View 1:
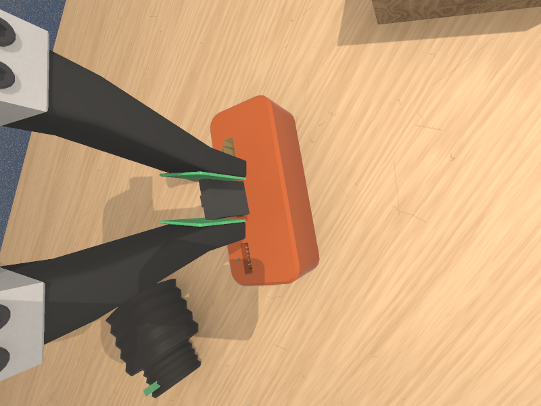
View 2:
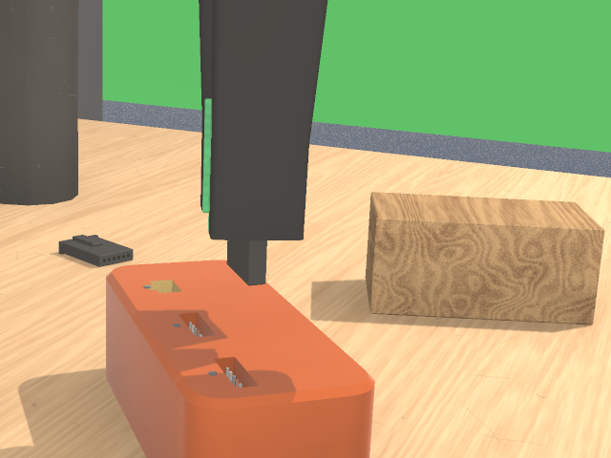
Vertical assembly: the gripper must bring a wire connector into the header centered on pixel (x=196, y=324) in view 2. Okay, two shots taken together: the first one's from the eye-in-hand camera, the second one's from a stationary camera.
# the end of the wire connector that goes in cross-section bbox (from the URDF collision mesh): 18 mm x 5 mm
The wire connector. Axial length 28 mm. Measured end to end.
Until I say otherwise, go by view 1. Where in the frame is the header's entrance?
(237, 202)
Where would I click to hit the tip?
(243, 198)
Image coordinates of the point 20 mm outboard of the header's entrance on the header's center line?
(216, 202)
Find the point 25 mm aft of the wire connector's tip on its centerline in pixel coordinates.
(211, 199)
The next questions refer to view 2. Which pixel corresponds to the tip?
(245, 274)
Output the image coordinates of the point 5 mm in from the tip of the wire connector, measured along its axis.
(246, 256)
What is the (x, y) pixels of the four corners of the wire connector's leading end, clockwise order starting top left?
(226, 264), (243, 263), (266, 284), (247, 286)
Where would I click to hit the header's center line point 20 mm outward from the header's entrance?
(198, 251)
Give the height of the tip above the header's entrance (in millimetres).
13.1 mm
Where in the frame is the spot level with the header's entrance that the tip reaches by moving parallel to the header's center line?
(244, 321)
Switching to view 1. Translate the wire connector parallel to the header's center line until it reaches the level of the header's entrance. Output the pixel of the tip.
(256, 198)
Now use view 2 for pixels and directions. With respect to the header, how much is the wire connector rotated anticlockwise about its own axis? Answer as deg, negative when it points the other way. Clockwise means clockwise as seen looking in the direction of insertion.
1
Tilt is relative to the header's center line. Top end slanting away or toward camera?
toward
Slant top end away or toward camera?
away
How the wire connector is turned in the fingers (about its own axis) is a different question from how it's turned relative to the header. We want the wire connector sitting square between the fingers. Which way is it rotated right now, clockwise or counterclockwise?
Right now it's rotated counterclockwise, by 13°.
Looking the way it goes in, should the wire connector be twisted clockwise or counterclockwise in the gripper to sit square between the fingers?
It should be twisted clockwise in the gripper.
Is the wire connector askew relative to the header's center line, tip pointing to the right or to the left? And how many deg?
0 degrees
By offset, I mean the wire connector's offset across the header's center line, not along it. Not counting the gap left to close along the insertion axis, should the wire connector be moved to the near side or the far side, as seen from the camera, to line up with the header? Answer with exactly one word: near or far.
near
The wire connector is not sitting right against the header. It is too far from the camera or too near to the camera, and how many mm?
Too far from the camera, by 3.5 mm.
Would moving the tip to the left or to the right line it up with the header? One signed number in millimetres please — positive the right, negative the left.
-12.5
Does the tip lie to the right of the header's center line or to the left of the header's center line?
Right
